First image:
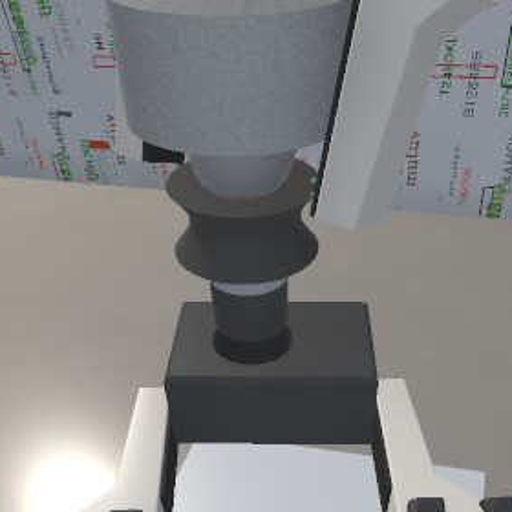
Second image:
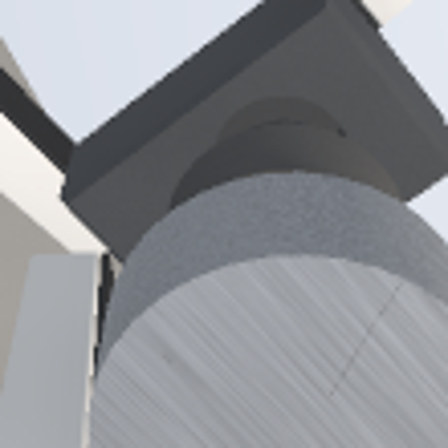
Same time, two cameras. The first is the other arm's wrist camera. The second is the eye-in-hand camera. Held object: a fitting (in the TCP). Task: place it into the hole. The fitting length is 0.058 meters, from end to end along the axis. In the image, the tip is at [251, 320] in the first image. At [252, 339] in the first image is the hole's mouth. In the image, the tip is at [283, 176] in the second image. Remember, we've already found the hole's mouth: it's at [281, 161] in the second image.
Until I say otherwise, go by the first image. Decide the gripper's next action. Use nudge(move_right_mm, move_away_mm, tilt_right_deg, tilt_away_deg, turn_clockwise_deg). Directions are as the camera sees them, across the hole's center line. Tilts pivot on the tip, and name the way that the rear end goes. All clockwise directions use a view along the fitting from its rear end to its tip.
nudge(0.1, 0.0, 0, 0, 0)
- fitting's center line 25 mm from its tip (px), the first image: [244, 206]
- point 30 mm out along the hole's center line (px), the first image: [245, 205]
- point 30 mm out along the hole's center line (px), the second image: [287, 268]
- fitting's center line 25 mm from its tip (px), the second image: [287, 267]
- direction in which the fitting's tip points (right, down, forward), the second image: [-0.03, -0.50, 0.86]
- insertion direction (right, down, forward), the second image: [-0.03, -0.50, 0.86]
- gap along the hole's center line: 4.8 mm
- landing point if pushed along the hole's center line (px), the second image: [282, 161]
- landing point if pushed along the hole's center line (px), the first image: [252, 338]
